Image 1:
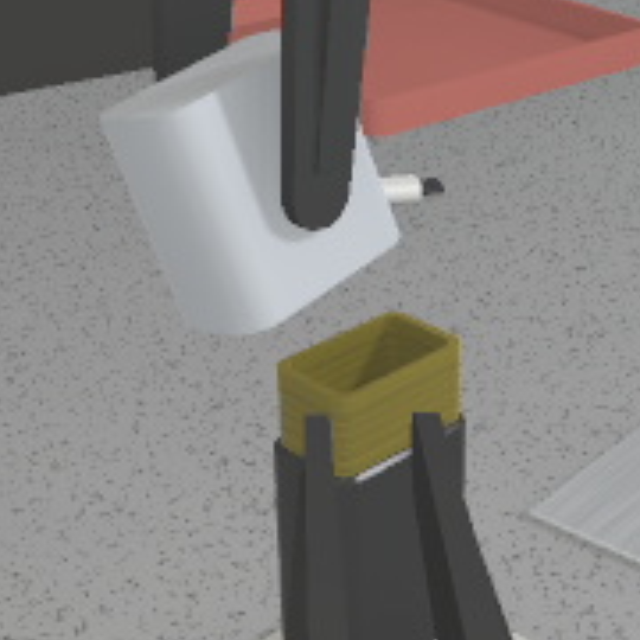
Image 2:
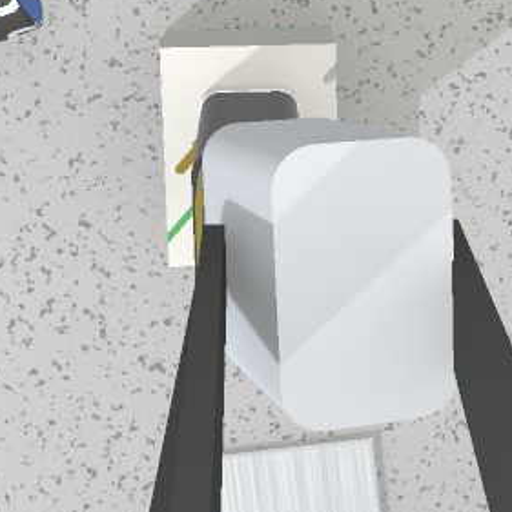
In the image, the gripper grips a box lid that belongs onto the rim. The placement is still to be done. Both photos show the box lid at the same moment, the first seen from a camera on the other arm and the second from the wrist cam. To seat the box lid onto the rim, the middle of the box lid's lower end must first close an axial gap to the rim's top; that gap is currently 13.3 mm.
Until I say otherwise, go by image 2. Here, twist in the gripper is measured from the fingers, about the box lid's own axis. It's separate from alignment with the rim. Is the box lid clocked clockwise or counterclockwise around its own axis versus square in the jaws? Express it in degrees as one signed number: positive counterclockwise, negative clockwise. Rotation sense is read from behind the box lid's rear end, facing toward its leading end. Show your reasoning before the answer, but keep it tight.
Across its leading end, its midline runs from (275, 120) to (286, 351)
Square in the fingers, that would run from (278, 119) to (283, 352)
So it's rolled about 1° counterclockwise
Final answer: 1
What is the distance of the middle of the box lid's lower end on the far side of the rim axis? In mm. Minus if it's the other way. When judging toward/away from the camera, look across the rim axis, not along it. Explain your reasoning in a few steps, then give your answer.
Image 2: leading end at (281, 236), rim at (250, 272)
Image 1: leading end at (293, 280), rim at (369, 352)
Let g be the gap along the axis, d the offset away from image 2's camera, and s the offset to the right in image 2
s ≈ 4.1 mm
In image 2 it looks -4.4 mm out along the axis: 0.37 g + 0.93 d - 0.03 s = -4.4
In image 1 it looks 9.8 mm out along the axis: 0.88 g + 0.33 d + 0.34 s = 9.8
Solving: g = 13.3 mm, d = -9.9 mm
Final answer: -9.9
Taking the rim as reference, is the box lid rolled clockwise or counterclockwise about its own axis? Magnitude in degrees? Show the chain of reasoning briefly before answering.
Across its leading end, its midline runs from (275, 120) to (286, 351)
Matched to the rim, that would run from (275, 120) to (286, 351)
So it's rolled about 0°
Final answer: 0°
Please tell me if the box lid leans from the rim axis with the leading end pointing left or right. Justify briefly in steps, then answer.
Leading end at (281, 236)
30 mm back along its center line: (365, 282)
If it were straight, that would be at (287, 339)
The difference has a component of 78.9 px right
At about 9.86 px/mm, that's 78.9 / 9.86 = 8.0 mm
Its rear end leans asin(8.0 / 30) = 15° that way, so its leading end points left
Final answer: Left
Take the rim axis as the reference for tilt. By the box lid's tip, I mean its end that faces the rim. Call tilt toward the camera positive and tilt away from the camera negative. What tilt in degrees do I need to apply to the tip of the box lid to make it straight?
+11°
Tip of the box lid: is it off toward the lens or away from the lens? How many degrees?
Away from the lens, 11°
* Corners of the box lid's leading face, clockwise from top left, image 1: (173, 327), (325, 229), (413, 234), (257, 340)
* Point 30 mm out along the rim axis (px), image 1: (365, 153)
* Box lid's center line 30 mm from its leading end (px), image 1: (214, 76)
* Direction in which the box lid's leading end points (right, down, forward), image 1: [0.34, 0.89, 0.31]
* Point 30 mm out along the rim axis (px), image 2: (250, 371)
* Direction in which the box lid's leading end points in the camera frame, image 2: [-0.27, -0.04, 0.96]
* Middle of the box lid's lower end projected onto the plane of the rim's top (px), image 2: (278, 201)
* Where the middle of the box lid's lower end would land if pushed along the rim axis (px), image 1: (297, 367)
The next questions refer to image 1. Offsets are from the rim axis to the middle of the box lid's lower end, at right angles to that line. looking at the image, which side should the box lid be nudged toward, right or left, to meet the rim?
right
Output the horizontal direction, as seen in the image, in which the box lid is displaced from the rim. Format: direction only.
left
